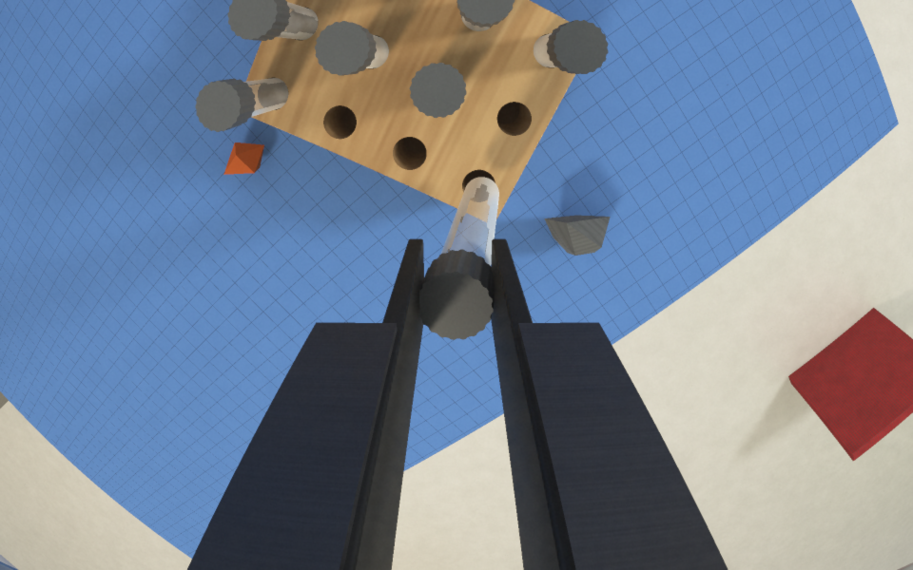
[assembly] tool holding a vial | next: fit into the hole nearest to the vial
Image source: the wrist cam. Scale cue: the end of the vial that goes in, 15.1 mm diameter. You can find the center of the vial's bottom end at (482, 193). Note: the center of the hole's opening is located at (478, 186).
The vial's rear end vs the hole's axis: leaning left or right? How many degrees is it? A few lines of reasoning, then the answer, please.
Tip at (482, 193)
50 mm back along its center line: (472, 231)
If it were straight, that would be at (488, 229)
The difference has a component of 15.3 px left
At about 2.91 px/mm, that's 15.3 / 2.91 = 5.3 mm
Its rear end leans asin(5.3 / 50) = 6° that way, so its tip points right
=> Left, 6°

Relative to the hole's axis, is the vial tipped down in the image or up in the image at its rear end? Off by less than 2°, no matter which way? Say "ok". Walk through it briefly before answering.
Tip at (482, 193)
50 mm back along its center line: (472, 231)
If it were straight, that would be at (488, 229)
The difference has a component of 1.5 px down in the image
At about 2.75 px/mm, that's 1.5 / 2.75 = 0.5 mm
Its rear end leans asin(0.5 / 50) = 1° that way, so its tip points up in the image
=> ok

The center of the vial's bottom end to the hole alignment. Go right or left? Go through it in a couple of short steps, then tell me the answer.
Tip at (482, 193), hole at (478, 186)
Gap along the axis ≈ 15.3 mm
Pushed straight in, it lands at (480, 185)
Its miss has a component of 1.6 px right
Scale that way ≈ 2.15 px/mm
Offset = 1.6 / 2.15 = 0.7 mm
=> Left
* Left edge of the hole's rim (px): (462, 186)
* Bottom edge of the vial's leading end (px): (481, 208)
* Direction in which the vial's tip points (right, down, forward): [0.11, -0.43, 0.90]
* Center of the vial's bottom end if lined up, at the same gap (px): (480, 194)
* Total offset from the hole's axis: 0.9 mm
